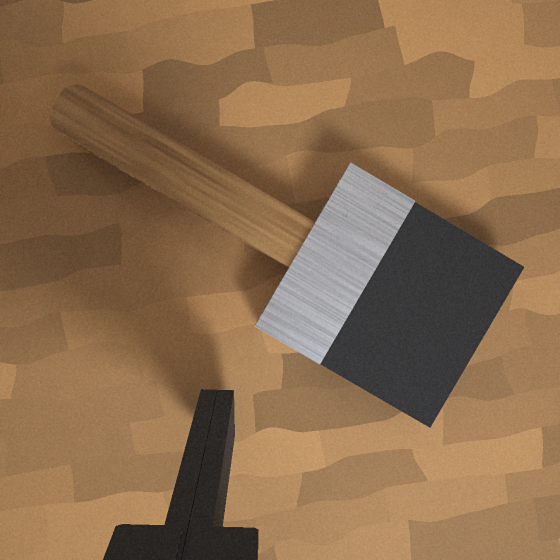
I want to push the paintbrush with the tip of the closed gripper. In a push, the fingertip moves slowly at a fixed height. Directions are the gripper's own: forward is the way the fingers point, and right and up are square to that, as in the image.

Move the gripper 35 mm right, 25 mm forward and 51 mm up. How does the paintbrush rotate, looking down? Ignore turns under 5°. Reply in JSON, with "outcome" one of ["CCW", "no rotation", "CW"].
{"outcome": "no rotation"}

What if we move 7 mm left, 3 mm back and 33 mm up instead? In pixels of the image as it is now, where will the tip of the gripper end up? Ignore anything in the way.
(190, 344)

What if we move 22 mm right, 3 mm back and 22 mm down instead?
(276, 462)
